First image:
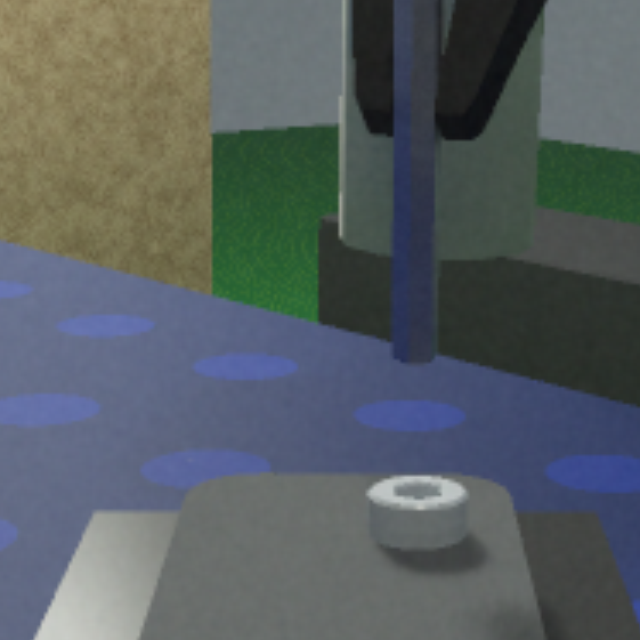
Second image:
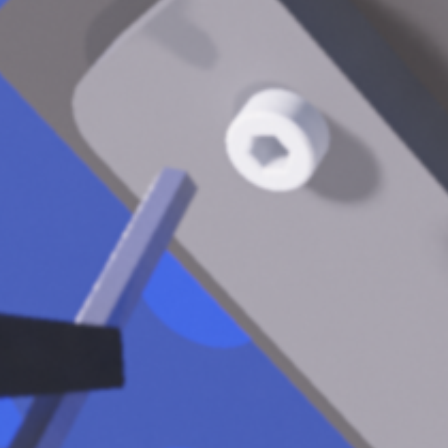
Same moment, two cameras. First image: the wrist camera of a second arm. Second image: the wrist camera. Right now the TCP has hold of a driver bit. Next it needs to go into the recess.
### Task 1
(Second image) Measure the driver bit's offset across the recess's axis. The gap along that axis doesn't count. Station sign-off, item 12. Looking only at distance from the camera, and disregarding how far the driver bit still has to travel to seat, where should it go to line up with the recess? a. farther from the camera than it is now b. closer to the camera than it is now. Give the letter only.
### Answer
a

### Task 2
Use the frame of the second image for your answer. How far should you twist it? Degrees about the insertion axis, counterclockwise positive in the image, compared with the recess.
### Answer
+17

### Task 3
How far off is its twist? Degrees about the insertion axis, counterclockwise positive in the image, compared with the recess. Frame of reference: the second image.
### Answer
-17

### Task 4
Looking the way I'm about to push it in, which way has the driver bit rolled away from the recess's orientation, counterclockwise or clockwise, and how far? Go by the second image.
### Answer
Clockwise, 17°.

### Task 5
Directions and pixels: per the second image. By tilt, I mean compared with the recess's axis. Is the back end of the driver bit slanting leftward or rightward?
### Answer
It slants rightward.

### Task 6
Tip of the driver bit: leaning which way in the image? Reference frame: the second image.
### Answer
Left

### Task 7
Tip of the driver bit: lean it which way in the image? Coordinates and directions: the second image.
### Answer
Right

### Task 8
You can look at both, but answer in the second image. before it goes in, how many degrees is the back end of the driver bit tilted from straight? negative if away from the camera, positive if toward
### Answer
-3°

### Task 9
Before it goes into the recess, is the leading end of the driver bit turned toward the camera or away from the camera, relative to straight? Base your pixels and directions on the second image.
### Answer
toward

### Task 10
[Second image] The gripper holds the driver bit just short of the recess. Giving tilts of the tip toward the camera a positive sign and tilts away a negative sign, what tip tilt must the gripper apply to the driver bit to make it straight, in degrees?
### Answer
-3°

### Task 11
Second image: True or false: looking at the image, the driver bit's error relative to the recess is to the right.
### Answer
False

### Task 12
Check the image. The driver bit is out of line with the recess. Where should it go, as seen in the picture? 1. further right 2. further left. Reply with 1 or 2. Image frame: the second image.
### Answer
1

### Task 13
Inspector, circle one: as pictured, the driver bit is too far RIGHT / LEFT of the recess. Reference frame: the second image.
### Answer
Left
